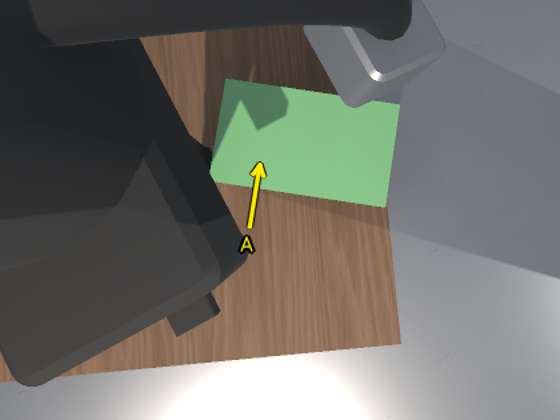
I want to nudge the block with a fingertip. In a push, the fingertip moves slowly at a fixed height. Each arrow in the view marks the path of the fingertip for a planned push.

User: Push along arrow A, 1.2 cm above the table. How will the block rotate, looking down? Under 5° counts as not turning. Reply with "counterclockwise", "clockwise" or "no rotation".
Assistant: clockwise

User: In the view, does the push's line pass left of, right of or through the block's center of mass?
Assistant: Left of it

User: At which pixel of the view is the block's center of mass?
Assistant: (308, 148)

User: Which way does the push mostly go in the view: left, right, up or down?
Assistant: up

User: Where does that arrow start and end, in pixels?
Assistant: From (249, 226) to (259, 164)
